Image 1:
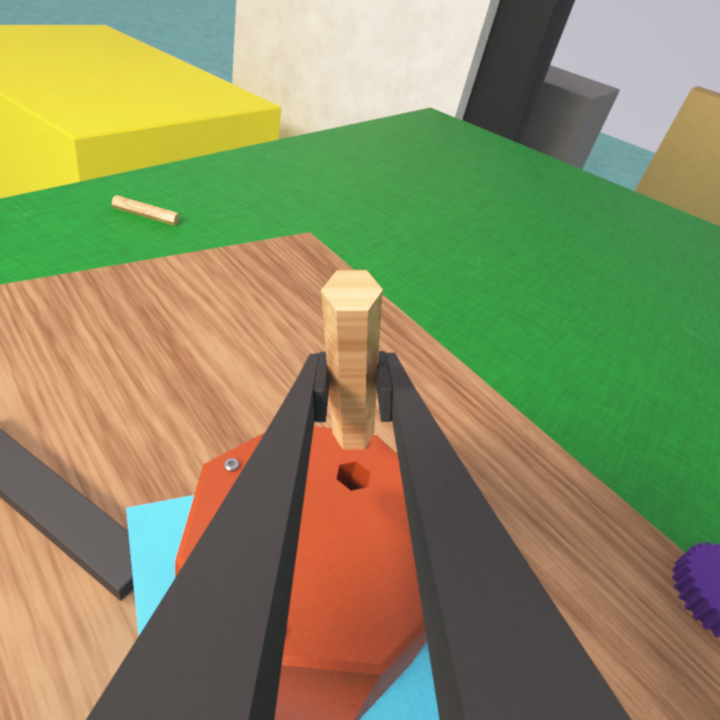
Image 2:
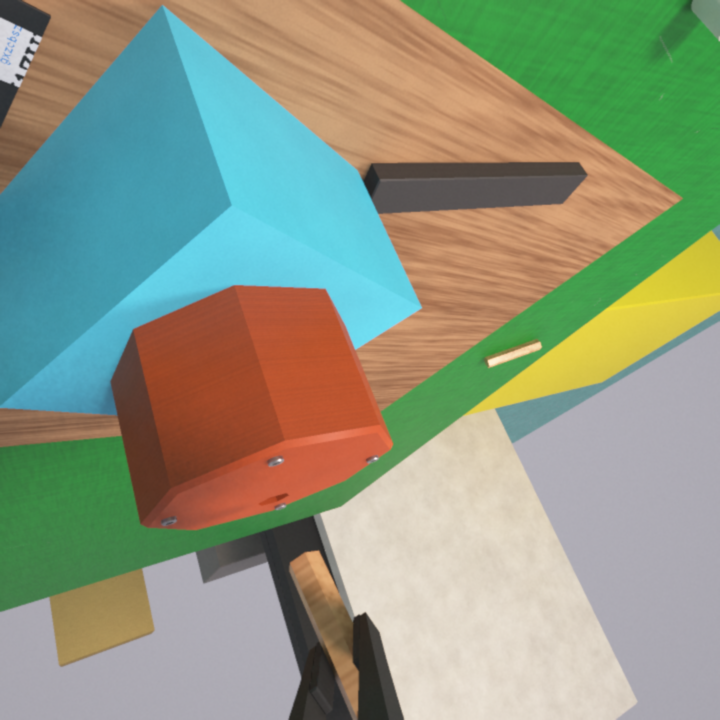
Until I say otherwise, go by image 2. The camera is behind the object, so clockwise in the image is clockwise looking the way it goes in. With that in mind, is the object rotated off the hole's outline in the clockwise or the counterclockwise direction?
It's rotated off in the clockwise direction.
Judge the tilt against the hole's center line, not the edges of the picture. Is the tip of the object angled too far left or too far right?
Too far left
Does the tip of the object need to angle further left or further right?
Further right
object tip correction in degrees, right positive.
6.3
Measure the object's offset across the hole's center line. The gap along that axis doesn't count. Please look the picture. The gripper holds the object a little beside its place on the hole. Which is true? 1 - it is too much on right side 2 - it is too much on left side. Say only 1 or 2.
1
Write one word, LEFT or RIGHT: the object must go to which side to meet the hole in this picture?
LEFT
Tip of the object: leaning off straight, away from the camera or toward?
Away
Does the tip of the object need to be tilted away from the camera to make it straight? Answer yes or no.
no
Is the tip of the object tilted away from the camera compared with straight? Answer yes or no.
yes
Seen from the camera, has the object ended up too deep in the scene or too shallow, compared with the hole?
Too shallow
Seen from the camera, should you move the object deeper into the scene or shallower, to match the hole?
Deeper
